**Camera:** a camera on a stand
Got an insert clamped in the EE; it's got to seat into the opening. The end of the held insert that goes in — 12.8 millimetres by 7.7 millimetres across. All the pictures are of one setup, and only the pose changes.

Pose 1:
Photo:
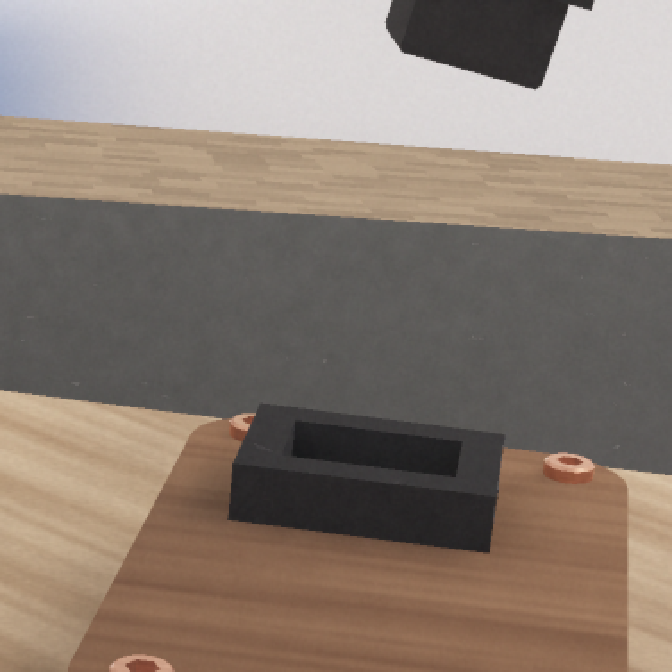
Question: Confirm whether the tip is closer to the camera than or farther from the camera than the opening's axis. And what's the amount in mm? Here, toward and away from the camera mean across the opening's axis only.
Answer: 13.9 mm farther

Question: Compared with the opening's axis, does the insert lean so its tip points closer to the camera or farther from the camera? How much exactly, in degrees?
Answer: 1° farther

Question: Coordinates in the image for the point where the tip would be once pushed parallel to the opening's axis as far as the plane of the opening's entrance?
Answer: (422, 403)

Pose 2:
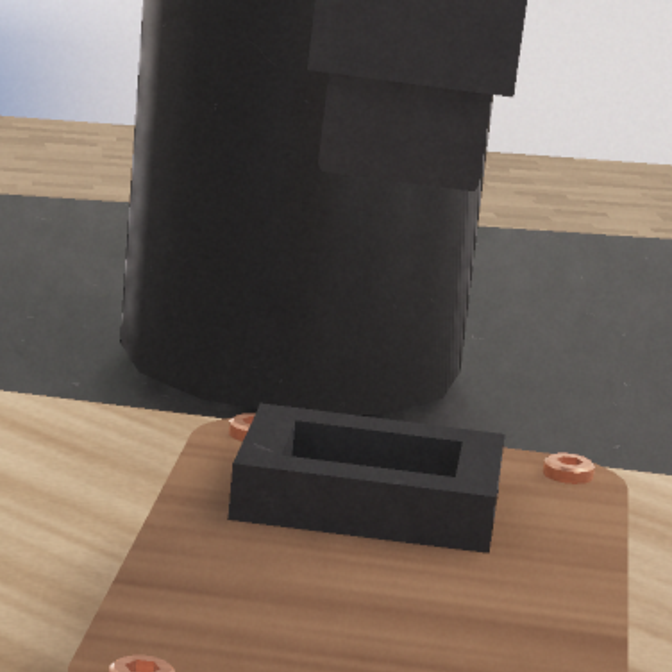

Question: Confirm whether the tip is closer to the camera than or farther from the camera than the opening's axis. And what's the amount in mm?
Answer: 3.3 mm closer

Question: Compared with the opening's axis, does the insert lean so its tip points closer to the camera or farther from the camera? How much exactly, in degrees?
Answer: 2° closer

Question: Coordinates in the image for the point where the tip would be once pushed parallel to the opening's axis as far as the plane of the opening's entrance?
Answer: (368, 460)

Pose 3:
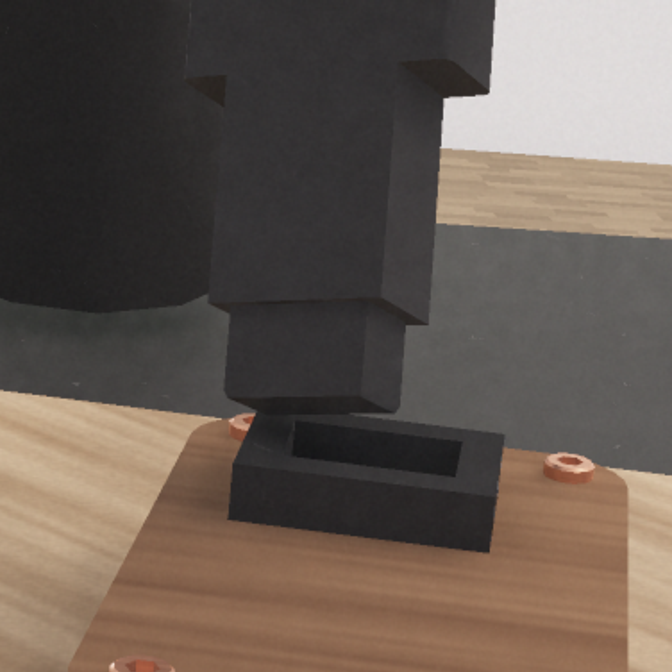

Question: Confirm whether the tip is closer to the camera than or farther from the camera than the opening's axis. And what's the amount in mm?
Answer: 0.2 mm farther

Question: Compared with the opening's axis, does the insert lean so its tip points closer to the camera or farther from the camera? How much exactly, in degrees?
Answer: 29° closer

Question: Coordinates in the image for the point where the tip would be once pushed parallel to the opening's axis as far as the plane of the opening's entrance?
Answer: (308, 440)

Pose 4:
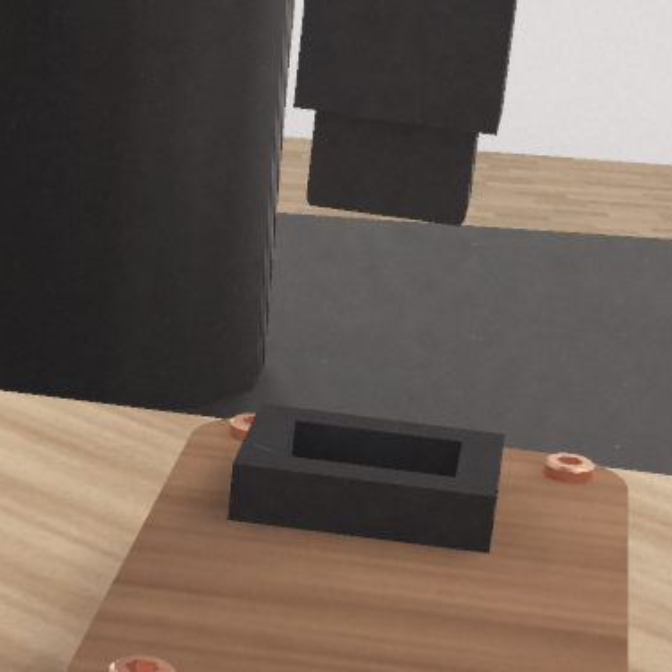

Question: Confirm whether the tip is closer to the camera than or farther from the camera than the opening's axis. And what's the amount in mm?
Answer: 1.6 mm closer

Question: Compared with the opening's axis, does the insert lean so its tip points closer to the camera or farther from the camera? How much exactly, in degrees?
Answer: 1° farther

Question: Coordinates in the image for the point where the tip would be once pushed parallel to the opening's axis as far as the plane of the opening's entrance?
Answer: (362, 453)

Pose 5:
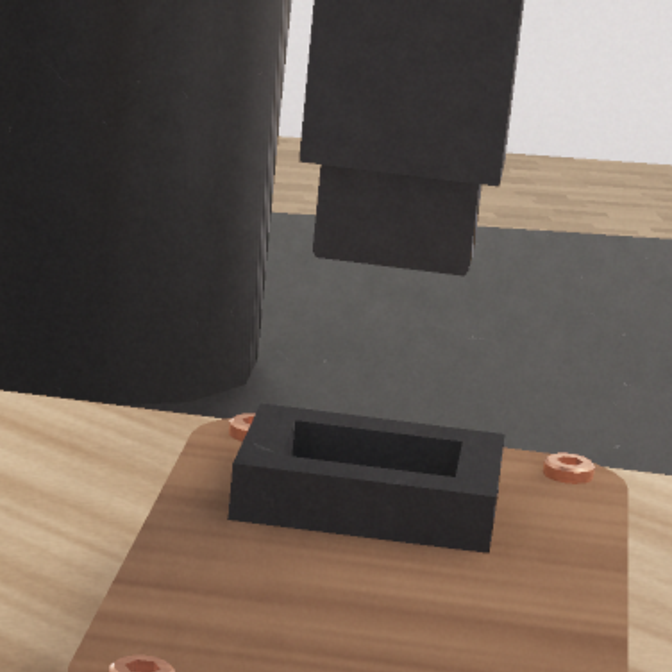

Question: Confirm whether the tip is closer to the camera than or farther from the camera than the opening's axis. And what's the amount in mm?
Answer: 0.0 mm

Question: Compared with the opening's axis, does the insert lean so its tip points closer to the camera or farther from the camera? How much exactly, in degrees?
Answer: 0°

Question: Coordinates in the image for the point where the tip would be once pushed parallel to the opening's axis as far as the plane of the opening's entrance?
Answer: (373, 448)

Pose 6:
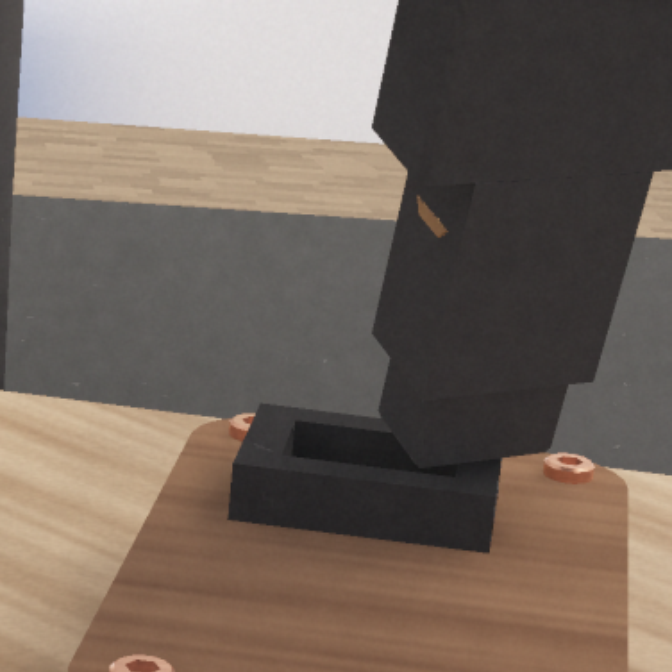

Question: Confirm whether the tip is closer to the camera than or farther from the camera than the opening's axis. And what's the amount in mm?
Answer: 0.3 mm farther

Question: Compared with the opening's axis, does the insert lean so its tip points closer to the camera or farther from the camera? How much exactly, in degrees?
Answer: 16° farther

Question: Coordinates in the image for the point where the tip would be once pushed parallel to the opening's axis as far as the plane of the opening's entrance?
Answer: (460, 456)

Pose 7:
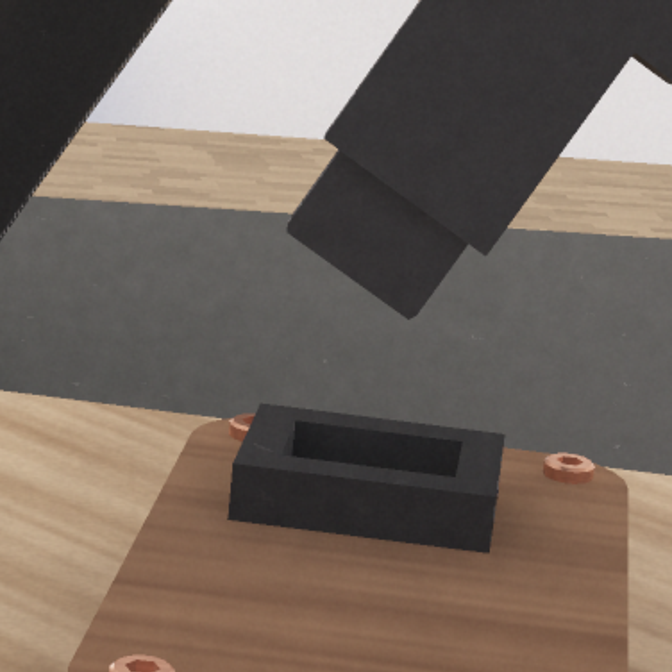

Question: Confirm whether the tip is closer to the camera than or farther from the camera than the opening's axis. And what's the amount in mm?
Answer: 0.0 mm

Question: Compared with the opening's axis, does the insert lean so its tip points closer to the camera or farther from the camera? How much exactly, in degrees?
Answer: 9° closer

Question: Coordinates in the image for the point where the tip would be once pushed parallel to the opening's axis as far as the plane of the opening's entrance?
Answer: (330, 443)

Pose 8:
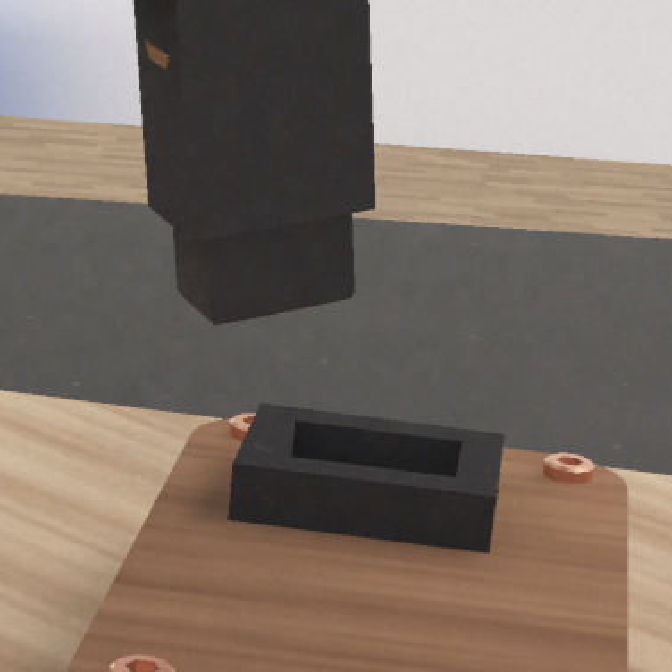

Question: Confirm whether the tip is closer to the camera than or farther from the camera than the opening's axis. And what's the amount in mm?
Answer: 1.5 mm farther

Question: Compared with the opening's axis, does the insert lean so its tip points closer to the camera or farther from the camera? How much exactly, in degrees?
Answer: 6° farther

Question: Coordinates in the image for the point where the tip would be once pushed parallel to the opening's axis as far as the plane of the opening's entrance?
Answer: (254, 430)
